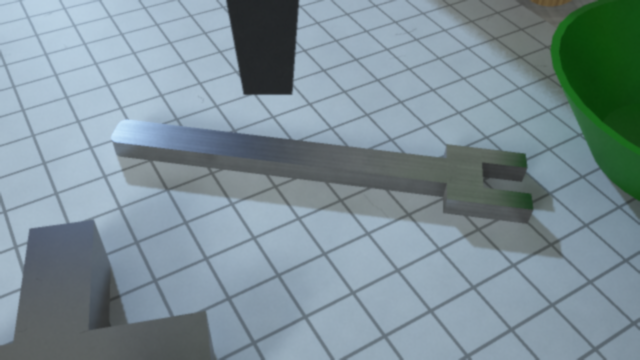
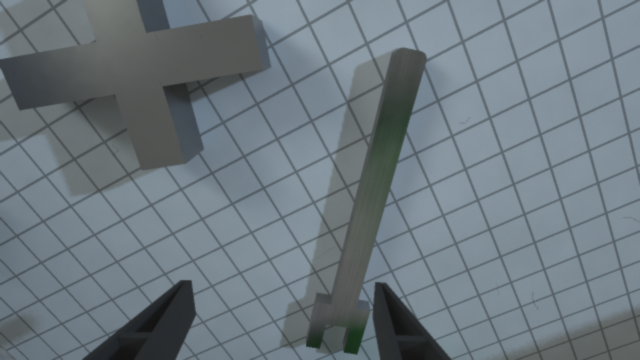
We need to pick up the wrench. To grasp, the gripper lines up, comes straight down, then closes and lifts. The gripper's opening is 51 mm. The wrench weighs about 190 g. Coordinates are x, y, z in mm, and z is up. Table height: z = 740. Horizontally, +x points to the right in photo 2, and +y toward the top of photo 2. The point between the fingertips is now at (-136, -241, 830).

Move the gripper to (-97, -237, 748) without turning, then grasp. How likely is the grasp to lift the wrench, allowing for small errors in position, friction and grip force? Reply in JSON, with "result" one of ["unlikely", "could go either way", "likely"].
{"result": "could go either way"}
